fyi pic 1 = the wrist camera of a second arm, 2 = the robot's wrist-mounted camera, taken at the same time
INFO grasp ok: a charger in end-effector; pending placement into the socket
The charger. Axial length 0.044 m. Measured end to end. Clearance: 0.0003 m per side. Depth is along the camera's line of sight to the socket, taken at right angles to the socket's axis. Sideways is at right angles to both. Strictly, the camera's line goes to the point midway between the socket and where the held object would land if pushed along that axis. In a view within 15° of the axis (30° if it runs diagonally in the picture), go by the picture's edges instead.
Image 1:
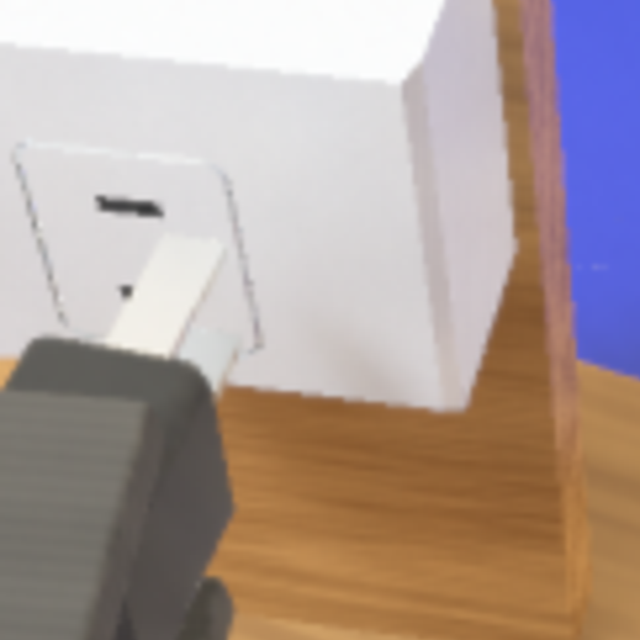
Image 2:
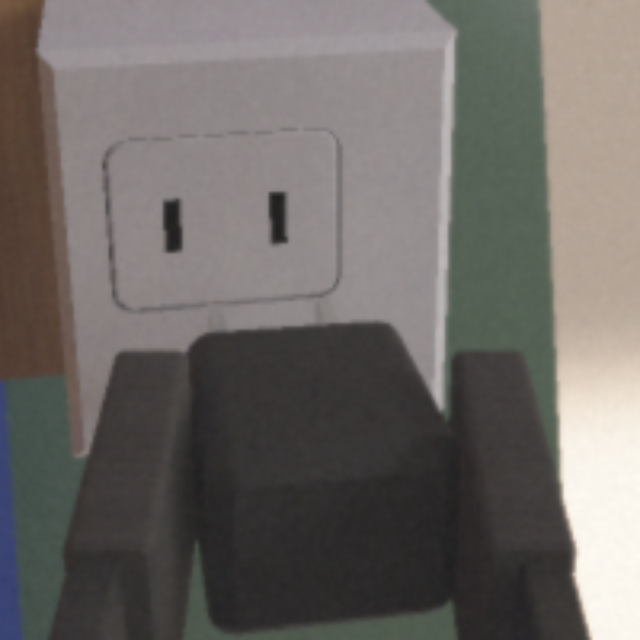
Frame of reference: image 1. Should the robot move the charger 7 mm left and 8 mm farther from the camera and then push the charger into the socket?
No. Tilt the charger's back end 3 deg right, pivoting on its tip. Then make that move, and push it straight in.
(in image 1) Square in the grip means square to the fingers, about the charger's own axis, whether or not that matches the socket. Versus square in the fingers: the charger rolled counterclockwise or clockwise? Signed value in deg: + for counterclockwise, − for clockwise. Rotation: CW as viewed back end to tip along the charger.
-1
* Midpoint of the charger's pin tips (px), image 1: (206, 288)
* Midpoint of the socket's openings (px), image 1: (141, 252)
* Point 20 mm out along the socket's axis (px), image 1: (75, 395)
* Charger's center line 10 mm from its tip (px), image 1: (169, 359)
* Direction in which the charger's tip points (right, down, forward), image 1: [0.25, -0.71, 0.65]
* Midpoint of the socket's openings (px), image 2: (225, 222)
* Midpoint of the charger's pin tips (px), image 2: (268, 323)
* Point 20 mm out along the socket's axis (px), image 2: (244, 299)
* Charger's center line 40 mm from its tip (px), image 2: (332, 524)
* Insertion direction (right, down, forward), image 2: [-0.17, -0.34, 0.93]
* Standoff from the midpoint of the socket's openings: 8 mm
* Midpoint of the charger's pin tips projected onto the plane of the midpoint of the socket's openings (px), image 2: (260, 293)
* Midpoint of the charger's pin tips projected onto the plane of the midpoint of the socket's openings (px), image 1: (229, 235)
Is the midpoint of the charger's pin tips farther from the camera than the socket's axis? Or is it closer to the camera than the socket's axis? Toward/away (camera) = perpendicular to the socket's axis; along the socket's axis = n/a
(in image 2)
Farther
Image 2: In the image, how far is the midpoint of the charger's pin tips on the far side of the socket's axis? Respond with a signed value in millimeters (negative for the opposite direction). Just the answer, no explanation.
11
